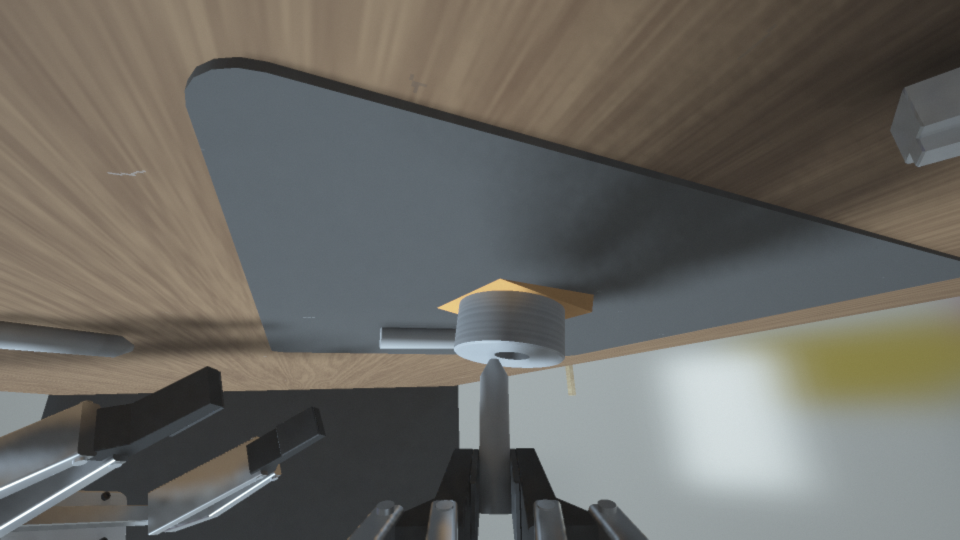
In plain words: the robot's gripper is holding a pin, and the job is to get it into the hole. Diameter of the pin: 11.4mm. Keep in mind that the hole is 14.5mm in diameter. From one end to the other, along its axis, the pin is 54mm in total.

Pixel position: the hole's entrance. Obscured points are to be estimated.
(511, 355)
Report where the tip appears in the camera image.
(494, 359)
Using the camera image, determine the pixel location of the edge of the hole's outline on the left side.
(494, 354)
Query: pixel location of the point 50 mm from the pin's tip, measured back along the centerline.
(494, 500)
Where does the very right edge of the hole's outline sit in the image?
(529, 357)
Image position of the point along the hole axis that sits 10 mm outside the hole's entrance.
(510, 380)
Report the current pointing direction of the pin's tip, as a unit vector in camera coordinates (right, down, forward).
[0.01, -0.87, 0.50]
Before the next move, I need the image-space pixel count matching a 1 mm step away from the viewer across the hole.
0.5
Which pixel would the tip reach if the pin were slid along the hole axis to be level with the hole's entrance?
(494, 355)
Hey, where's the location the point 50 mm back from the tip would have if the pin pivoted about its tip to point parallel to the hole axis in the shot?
(483, 499)
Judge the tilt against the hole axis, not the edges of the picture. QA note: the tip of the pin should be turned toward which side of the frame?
Right
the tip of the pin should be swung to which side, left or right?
right
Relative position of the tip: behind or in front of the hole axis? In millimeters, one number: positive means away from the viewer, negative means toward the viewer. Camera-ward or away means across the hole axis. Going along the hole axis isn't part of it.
1.1
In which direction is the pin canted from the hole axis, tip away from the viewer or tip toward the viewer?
Away
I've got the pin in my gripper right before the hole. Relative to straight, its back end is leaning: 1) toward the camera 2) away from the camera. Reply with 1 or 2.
1
